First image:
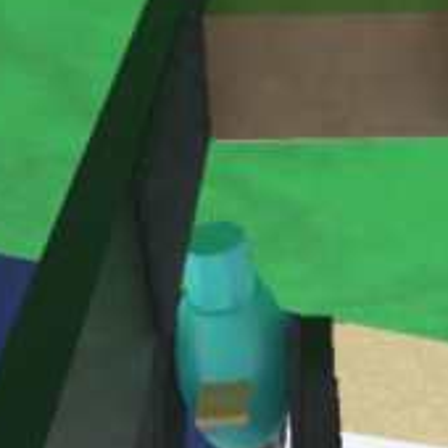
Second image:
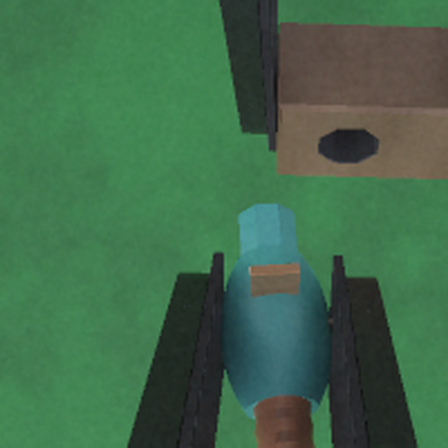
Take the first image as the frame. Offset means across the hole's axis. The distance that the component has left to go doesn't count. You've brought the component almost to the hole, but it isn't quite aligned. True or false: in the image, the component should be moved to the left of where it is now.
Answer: False

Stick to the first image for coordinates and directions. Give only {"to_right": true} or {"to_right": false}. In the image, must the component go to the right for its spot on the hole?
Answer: {"to_right": true}

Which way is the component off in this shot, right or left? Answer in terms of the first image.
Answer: It's off to the left.

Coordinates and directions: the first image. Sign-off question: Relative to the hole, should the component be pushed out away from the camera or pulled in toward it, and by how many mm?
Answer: Out away from the camera, 4 mm

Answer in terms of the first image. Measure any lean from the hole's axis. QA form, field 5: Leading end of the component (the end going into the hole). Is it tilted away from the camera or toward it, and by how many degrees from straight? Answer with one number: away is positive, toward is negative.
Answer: 3°

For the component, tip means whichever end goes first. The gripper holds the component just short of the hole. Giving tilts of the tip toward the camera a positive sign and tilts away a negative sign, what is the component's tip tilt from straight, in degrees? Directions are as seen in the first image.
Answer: -3°

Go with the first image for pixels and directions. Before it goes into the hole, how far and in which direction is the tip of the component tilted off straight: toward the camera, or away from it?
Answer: 3° away from the camera

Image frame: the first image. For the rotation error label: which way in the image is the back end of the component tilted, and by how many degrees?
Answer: Right, 5°

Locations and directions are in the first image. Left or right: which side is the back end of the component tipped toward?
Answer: Right

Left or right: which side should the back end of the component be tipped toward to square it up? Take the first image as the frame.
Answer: Left
